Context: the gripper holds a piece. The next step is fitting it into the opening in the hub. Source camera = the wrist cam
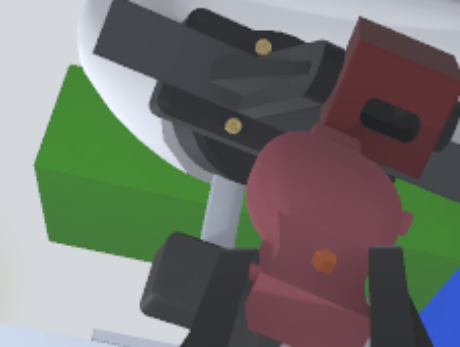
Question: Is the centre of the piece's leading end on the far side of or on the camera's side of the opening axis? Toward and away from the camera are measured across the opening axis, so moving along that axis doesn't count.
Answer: far side

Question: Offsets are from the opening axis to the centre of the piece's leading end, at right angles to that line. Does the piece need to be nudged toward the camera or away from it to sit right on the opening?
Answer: Toward it

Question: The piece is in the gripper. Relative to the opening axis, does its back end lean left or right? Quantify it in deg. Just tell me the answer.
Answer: 2° left

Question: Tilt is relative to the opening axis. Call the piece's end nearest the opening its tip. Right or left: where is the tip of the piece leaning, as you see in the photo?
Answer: right

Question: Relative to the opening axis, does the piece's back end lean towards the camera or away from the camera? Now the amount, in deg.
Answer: 1° away

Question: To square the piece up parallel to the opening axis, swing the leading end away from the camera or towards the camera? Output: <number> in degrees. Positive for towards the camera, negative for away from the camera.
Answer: -1

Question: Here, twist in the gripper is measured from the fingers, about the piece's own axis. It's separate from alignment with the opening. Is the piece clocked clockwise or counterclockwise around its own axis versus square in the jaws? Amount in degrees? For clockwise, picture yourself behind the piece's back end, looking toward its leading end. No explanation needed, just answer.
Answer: 26° clockwise

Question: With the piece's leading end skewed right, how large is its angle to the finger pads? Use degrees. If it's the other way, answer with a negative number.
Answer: 2
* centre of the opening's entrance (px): [390, 120]
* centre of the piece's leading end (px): [334, 140]
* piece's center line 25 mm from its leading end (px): [327, 188]
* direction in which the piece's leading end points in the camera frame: [0.04, -0.44, 0.90]
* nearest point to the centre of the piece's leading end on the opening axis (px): [390, 121]
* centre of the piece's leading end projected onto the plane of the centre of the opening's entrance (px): [334, 140]
